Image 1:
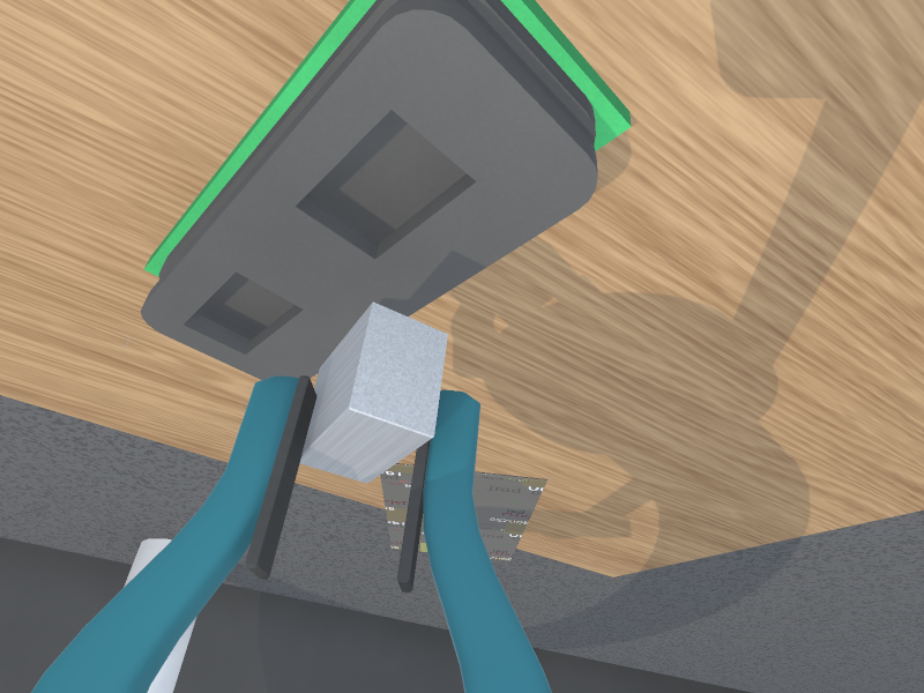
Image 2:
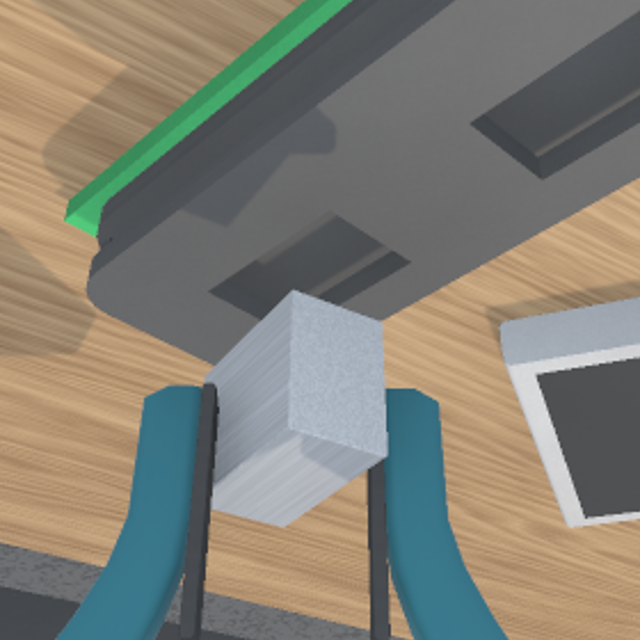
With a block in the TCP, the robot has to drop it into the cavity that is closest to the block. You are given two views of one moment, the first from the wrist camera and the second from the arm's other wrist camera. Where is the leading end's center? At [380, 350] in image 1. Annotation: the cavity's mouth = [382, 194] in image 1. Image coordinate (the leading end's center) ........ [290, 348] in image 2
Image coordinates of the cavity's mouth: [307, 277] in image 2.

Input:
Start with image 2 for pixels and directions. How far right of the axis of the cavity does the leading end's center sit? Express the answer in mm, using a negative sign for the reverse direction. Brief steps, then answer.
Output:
Leading end at [290, 348], cavity at [307, 277]
Gap along the axis ≈ 24.2 mm
Pushed straight in, it lands at [294, 218]
Its miss has a component of 14.6 px left
Scale that way ≈ 6.12 px/mm
Offset = 14.6 / 6.12 = 2.4 mm
Final answer: -2.4
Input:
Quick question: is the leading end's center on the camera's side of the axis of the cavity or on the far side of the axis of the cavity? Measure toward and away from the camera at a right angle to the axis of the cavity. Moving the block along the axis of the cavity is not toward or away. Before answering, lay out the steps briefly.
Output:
Image 2: leading end at [290, 348], cavity at [307, 277]
Image 1: leading end at [380, 350], cavity at [382, 194]
Let g be the gap along the axis, d the offset away from image 2's camera, and s the offset to the right in image 2
s ≈ -2.4 mm
In image 2 it looks 10.1 mm out along the axis: 0.8 g + 0.6 d + 0.01 s = 10.1
In image 1 it looks 26.9 mm out along the axis: 0.68 g - 0.71 d + 0.2 s = 26.9
Solving: g = 24.2 mm, d = -15.4 mm
Final answer: Camera's side
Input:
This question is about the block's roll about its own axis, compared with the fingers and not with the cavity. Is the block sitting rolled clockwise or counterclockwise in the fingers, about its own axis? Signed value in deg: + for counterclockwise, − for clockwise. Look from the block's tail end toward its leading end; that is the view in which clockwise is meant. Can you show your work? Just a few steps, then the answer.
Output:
Across its leading end, its midline runs from [246, 333] to [332, 363]
Square in the fingers, that would run from [240, 348] to [340, 349]
So it's rolled about 31° clockwise
Final answer: -31
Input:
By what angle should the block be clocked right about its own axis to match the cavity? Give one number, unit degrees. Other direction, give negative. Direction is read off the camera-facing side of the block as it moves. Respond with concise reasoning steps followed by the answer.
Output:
Across its leading end, its midline runs from [246, 333] to [332, 363]
Matched to the cavity, that would run from [252, 329] to [326, 367]
So it's rolled about 12° left
Final answer: 12
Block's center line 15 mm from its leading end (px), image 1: [365, 423]
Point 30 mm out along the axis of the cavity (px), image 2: [304, 438]
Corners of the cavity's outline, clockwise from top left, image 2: [207, 291], [329, 210], [411, 262], [288, 334]
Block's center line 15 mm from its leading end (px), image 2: [287, 445]
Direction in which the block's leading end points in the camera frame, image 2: [0.01, -0.75, 0.66]
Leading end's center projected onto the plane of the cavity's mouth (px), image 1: [400, 254]
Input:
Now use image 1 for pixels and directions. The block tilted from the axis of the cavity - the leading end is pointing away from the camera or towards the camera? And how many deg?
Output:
0°
